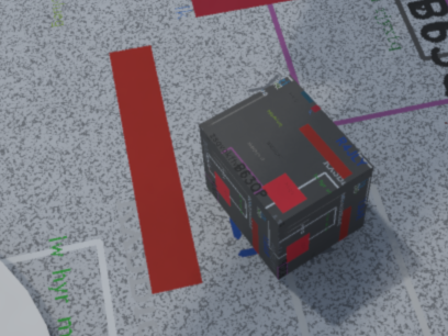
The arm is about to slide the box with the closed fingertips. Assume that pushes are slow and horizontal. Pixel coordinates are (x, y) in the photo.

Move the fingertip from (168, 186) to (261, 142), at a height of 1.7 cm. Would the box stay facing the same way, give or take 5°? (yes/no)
no
